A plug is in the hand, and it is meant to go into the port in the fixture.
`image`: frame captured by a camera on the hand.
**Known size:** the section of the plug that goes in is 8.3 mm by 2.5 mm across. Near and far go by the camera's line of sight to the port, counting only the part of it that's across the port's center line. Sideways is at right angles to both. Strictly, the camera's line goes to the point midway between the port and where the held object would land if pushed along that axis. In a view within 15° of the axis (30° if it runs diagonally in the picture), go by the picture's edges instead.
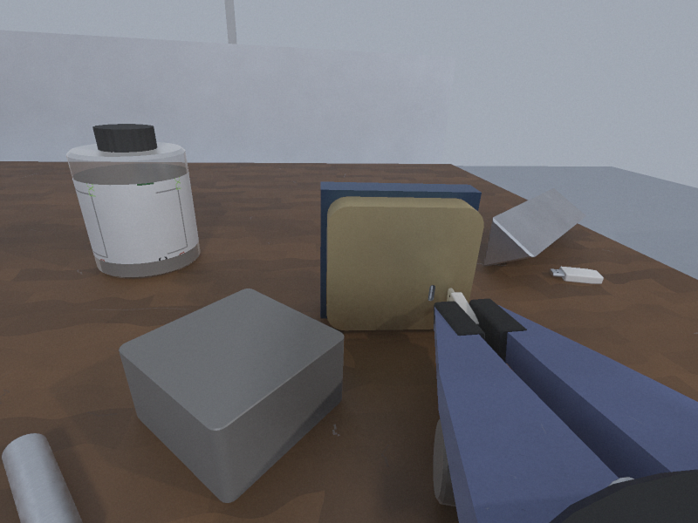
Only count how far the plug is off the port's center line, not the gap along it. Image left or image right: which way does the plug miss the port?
Image right
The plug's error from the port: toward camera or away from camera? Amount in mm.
Away from camera, 4.4 mm.
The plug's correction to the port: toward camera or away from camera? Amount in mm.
Toward camera, 4.4 mm.
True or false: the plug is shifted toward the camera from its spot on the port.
False
